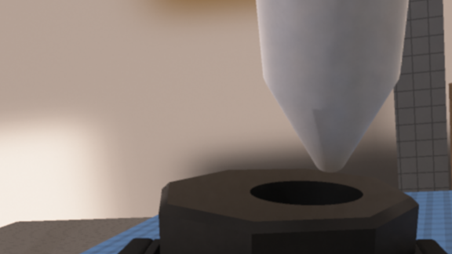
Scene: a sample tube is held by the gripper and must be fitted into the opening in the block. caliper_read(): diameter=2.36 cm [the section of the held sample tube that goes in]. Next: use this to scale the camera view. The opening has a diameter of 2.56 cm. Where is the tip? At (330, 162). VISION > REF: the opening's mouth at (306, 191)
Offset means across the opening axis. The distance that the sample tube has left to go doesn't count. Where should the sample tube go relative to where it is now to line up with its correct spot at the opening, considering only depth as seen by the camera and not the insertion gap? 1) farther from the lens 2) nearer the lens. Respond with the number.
1
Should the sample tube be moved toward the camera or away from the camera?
away from the camera
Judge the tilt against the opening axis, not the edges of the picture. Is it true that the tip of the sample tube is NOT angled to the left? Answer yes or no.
yes
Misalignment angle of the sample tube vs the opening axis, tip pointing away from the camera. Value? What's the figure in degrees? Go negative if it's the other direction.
31
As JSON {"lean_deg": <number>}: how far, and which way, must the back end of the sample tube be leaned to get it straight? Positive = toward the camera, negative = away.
{"lean_deg": -31}
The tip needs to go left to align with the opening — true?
Yes
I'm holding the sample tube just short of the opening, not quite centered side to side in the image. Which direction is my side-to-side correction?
Leftward.
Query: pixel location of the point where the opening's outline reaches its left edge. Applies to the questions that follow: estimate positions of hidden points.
(250, 190)
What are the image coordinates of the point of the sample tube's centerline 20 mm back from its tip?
(331, 75)
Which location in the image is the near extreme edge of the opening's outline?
(304, 205)
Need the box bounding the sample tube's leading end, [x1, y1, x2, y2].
[315, 153, 344, 172]
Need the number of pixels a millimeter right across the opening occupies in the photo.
4.4
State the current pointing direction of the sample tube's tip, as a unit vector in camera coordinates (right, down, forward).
[0.03, 0.70, 0.71]
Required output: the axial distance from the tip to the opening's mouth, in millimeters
8.5
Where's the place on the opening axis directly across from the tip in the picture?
(307, 154)
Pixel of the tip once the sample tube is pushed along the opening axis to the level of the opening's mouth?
(328, 203)
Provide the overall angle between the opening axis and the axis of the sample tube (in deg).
31
